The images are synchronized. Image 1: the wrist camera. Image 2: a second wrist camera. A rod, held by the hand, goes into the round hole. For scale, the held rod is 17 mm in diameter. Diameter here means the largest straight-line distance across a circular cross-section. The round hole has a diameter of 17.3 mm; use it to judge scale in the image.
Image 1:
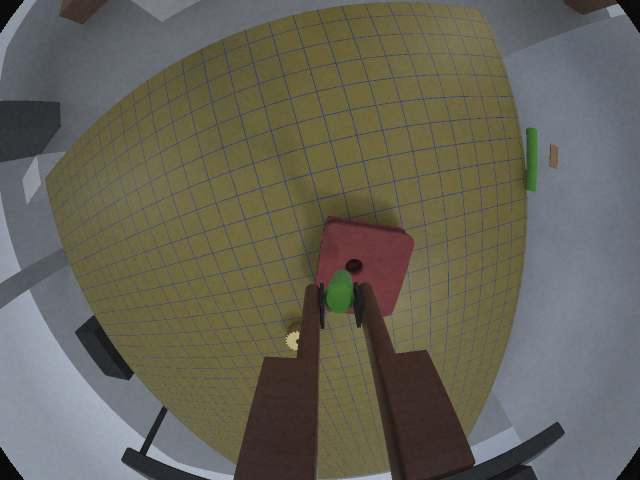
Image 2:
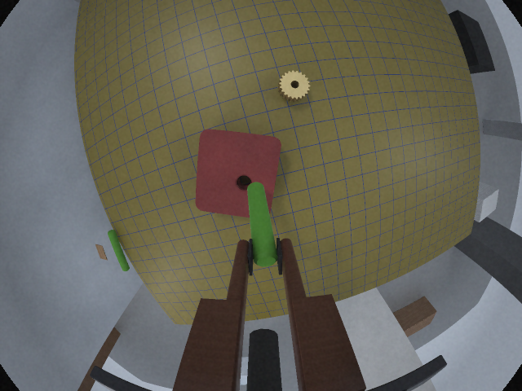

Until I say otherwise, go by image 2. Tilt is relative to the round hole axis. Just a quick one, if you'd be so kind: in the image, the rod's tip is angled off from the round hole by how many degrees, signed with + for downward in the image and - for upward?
-20°

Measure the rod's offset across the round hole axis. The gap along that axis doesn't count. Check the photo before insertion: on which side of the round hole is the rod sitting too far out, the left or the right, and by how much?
The right, 14 mm

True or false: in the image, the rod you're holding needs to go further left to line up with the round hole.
True

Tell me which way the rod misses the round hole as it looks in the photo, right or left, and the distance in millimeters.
Right, 14 millimeters

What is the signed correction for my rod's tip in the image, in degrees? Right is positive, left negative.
6°

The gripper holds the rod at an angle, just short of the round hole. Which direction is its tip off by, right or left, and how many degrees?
Left, 6 degrees

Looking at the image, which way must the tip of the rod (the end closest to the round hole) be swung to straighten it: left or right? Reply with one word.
right
